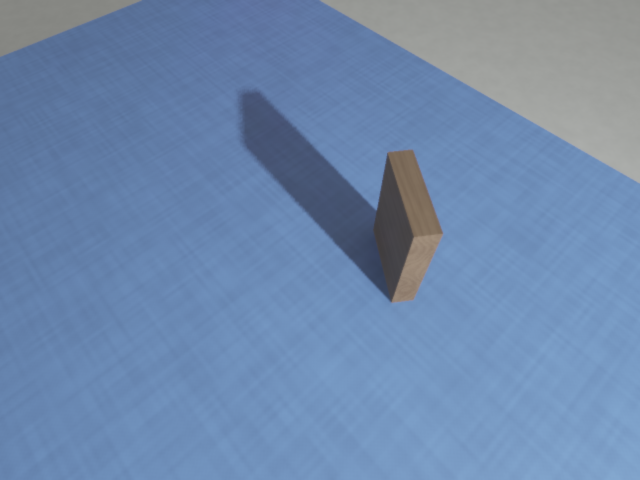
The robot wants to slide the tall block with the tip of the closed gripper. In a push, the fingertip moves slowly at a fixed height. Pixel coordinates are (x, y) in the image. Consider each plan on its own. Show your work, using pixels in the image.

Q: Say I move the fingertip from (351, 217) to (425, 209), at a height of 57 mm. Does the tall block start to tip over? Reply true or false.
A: Center of mass: (401, 231)
The push is 57 mm up, and the edge of the base is 7 mm past the center of mass.
Tipping takes table friction over about 0.1, and most tables have more.
Answer: true

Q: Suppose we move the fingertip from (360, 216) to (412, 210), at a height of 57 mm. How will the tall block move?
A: Center of mass: (401, 231)
The push is 57 mm up, and the edge of the base is 7 mm past the center of mass.
Tipping takes table friction over about 0.1, and most tables have more.
Answer: It starts to tip over.

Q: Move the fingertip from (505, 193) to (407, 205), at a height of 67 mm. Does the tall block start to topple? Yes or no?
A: Center of mass: (401, 231)
The push is 67 mm up, and the edge of the base is 7 mm past the center of mass.
Tipping takes table friction over about 0.1, and most tables have more.
Answer: Yes
